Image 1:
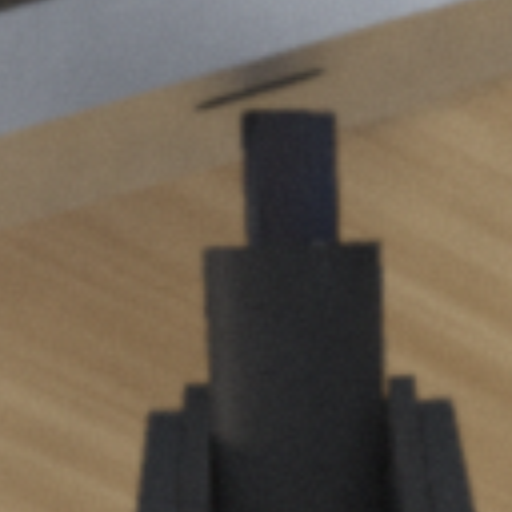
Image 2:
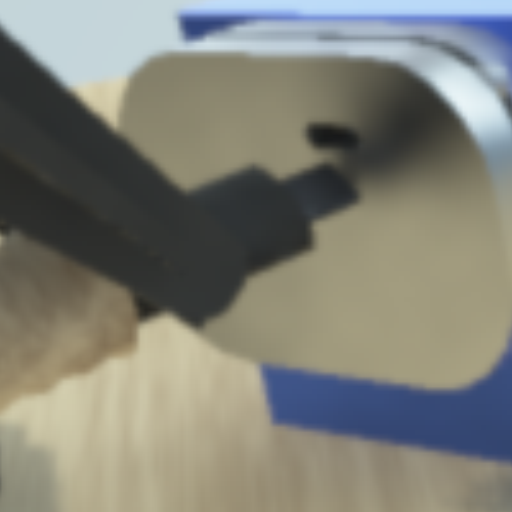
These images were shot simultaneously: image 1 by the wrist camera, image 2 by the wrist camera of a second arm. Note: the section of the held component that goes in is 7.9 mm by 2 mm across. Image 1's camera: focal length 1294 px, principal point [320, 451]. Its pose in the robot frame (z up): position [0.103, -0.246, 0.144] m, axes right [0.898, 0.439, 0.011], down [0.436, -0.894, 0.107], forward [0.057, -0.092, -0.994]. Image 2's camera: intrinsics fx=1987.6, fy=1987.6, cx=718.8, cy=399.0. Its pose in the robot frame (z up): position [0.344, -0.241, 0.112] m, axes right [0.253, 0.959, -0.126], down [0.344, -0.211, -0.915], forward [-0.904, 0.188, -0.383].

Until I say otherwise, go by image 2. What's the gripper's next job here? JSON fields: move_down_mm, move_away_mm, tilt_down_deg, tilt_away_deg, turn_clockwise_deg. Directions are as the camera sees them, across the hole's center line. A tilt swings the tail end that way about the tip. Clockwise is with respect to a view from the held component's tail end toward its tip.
{"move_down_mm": -5.6, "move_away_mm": -0.2, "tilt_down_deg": 1, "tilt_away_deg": -14, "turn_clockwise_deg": -31}
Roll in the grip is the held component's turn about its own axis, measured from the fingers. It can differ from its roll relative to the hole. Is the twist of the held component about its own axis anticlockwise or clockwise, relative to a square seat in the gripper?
clockwise
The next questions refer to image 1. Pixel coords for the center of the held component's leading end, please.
[288, 110]
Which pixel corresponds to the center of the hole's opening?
[259, 89]
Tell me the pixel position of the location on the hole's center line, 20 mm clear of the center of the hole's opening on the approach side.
[339, 370]
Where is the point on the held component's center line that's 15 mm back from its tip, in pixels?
[296, 318]
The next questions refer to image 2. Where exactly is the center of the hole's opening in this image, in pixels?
[332, 137]
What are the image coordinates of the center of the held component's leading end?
[344, 181]
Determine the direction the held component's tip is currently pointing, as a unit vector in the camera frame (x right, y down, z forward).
[0.72, -0.40, 0.57]
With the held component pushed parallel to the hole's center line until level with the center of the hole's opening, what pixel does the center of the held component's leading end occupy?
[350, 178]
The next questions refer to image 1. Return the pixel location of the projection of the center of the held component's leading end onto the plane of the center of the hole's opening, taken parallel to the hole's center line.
[284, 95]
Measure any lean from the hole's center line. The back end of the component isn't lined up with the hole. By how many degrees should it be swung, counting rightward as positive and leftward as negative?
+13.9°
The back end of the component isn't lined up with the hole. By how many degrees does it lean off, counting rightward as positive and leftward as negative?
-13.9°
